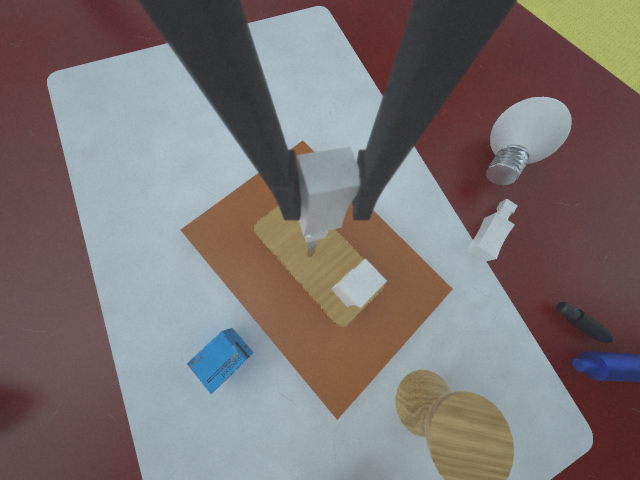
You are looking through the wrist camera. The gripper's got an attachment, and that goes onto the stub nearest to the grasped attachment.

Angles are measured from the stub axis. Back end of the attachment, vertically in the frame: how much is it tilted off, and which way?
4°, up
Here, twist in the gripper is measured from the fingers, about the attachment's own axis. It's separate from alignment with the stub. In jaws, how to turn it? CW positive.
+17°
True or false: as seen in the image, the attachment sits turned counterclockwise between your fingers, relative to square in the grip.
True
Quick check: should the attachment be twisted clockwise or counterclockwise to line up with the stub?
counterclockwise
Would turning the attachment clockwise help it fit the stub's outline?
No.
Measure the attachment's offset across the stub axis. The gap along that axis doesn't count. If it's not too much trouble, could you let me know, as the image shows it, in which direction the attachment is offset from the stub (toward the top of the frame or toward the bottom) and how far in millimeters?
Toward the top of the frame, 2 mm
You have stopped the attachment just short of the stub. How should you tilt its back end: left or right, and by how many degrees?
Left, 4°
